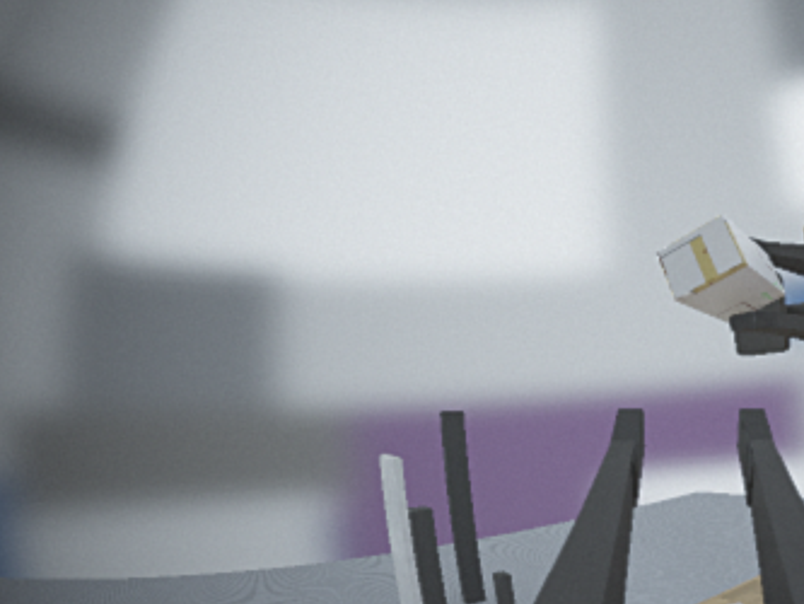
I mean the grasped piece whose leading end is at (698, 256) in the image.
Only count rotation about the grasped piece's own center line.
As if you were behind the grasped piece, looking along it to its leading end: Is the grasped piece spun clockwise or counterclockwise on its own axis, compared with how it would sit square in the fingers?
clockwise
